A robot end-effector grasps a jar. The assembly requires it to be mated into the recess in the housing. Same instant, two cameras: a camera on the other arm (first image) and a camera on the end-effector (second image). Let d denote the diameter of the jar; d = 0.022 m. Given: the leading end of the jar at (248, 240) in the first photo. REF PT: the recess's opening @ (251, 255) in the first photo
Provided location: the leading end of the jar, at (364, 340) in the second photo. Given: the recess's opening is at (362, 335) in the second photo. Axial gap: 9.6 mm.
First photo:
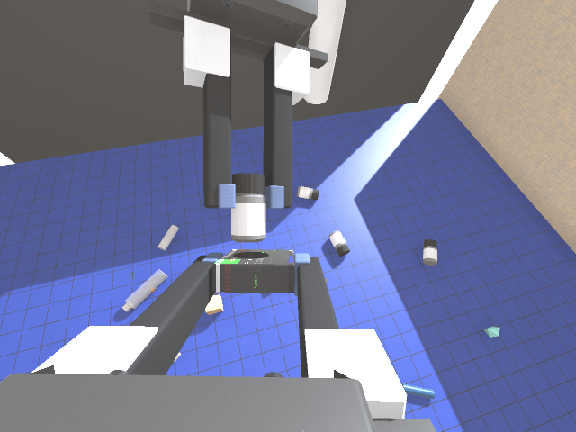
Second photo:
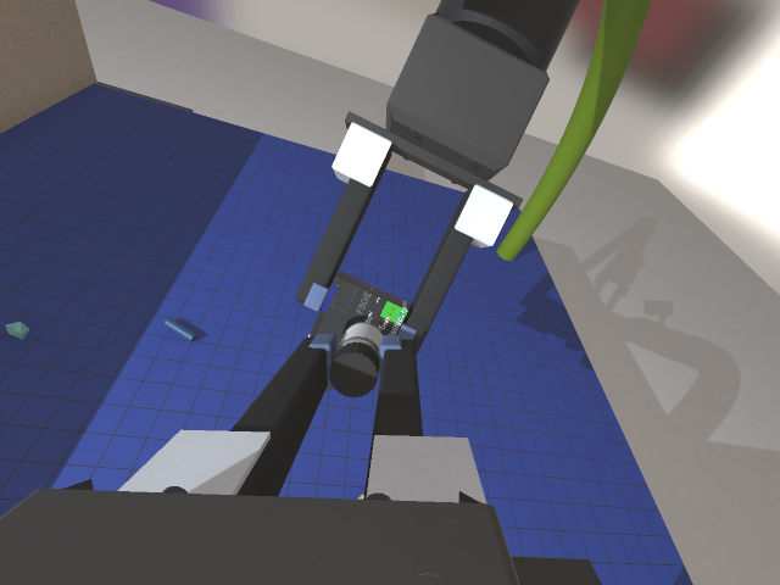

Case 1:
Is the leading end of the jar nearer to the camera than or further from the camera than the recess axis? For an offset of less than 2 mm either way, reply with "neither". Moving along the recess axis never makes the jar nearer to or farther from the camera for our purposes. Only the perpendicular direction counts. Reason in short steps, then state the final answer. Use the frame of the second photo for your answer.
The second photo: leading end at (364, 340), recess at (362, 335)
The first photo: leading end at (248, 240), recess at (251, 255)
Let g be the gap along the axis, d the offset away from the second photo's camera, and s the offset to the right in the second photo
s ≈ 1.6 mm
In the second photo it looks 2.2 mm out along the axis: 0.36 g + 0.93 d - 0.01 s = 2.2
In the first photo it looks 9.1 mm out along the axis: 0.98 g + 0.19 d + 0.01 s = 9.1
Solving: g = 9.5 mm, d = -1.3 mm
Answer: neither

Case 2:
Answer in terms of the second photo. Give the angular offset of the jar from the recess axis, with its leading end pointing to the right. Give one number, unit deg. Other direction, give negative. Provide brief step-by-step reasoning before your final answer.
Leading end at (364, 340)
30 mm back along its center line: (356, 363)
If it were straight, that would be at (356, 363)
The difference has a component of 0.0 px to the right
At about 2.19 px/mm, that's 0.0 / 2.19 = 0.0 mm
Its tail end leans asin(0.0 / 30) = 0° that way
Answer: 0
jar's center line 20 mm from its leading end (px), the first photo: (248, 209)
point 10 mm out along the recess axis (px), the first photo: (251, 239)
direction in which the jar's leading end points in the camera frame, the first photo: [-0.01, 1.00, 0.04]
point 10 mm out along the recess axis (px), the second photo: (360, 341)
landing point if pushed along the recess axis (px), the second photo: (366, 334)
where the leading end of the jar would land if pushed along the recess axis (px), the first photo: (248, 255)
